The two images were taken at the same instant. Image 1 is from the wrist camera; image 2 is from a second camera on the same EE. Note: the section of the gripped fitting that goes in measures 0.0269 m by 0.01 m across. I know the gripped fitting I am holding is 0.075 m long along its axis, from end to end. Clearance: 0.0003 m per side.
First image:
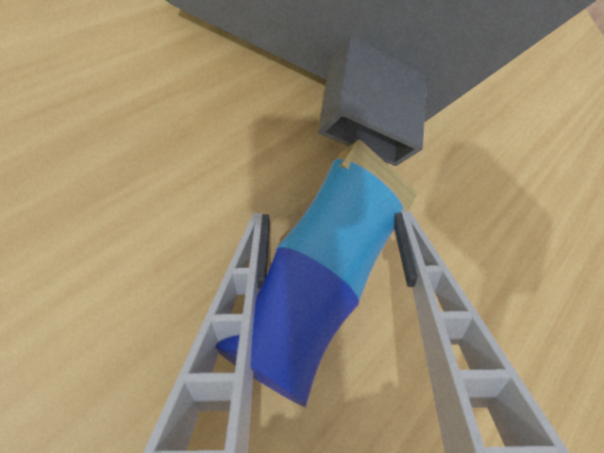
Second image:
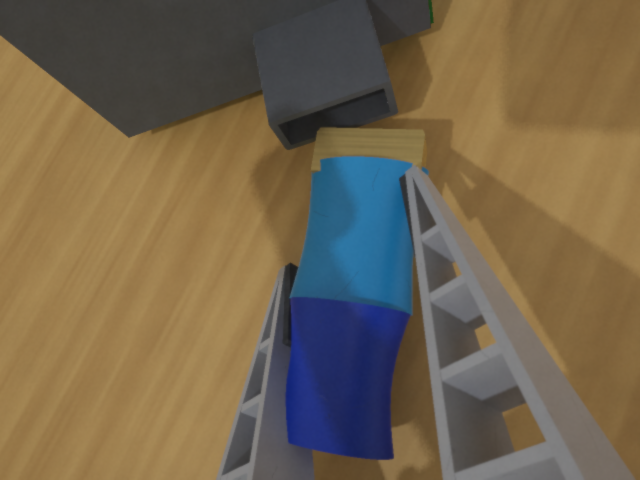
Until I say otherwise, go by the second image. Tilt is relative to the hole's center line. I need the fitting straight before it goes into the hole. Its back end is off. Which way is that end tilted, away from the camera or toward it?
Away from the camera.
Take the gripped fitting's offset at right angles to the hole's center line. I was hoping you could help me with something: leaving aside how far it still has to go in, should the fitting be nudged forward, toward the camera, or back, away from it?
forward
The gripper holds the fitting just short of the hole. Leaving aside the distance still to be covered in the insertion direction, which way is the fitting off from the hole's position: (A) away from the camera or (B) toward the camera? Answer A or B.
A
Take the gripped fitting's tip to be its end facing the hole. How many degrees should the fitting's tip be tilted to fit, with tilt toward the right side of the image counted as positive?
-21°
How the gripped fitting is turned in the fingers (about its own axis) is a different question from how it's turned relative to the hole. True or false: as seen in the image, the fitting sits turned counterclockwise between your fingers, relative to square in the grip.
False
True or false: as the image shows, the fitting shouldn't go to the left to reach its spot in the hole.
False
